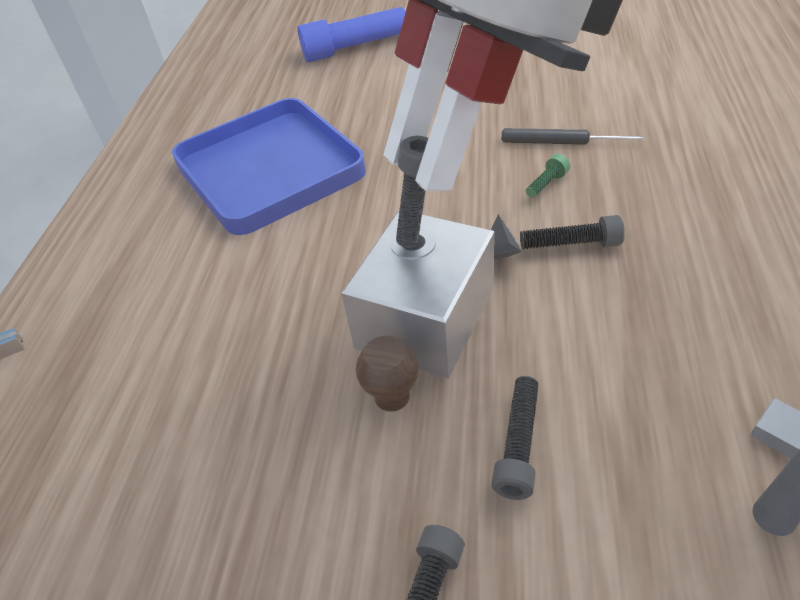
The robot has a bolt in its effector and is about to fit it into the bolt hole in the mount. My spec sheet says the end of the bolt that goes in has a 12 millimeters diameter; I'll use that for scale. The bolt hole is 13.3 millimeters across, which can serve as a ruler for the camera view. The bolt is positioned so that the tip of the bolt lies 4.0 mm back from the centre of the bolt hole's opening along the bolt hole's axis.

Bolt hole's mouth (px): [413, 242]
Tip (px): [406, 240]
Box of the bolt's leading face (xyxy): [396, 233, 417, 248]
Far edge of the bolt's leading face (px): [406, 233]
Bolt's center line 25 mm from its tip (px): [411, 204]
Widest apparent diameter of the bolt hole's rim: 25 px
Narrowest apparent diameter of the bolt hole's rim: 17 px
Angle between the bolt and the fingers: 20°
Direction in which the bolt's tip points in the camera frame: [-0.09, 0.66, 0.74]
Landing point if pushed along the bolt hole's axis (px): [407, 246]
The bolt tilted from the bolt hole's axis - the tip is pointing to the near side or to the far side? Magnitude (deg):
2° to the far side
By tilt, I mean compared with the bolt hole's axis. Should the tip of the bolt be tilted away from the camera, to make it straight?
No
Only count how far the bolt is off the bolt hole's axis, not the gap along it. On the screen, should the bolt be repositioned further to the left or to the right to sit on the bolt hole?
It should be repositioned further to the right.
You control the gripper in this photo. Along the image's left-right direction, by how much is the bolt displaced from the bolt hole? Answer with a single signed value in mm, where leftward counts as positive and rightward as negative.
+3.2 mm
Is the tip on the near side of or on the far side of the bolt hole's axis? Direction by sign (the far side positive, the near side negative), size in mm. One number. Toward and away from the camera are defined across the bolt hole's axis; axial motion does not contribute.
-2.9
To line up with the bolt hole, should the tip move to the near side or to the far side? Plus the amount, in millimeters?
2.9 mm to the far side
